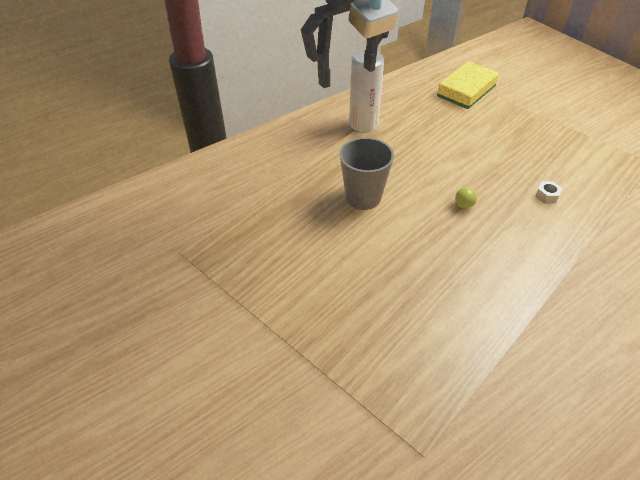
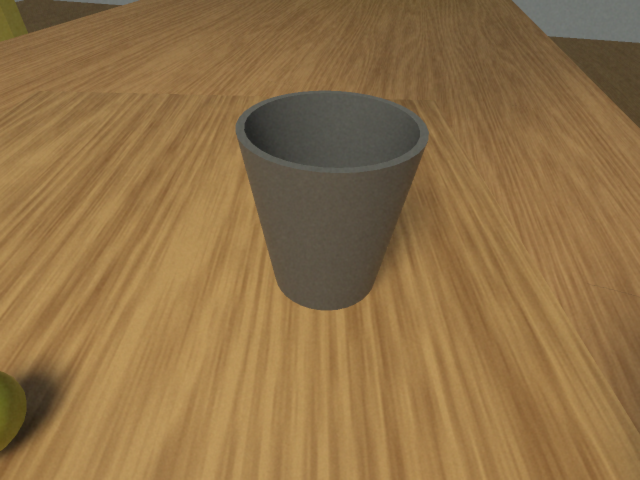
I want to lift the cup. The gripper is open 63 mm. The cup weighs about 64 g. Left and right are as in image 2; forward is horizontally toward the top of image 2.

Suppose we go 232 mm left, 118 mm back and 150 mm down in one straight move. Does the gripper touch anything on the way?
No.
